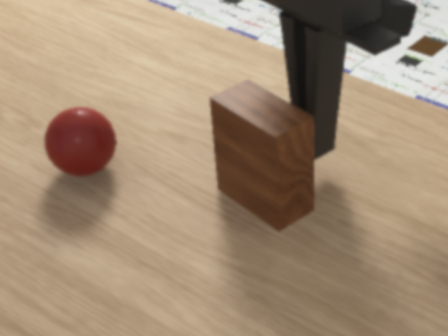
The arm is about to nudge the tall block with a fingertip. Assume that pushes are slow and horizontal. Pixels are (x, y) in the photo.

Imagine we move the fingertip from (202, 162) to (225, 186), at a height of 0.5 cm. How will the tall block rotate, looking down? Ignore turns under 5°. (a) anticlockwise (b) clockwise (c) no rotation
a
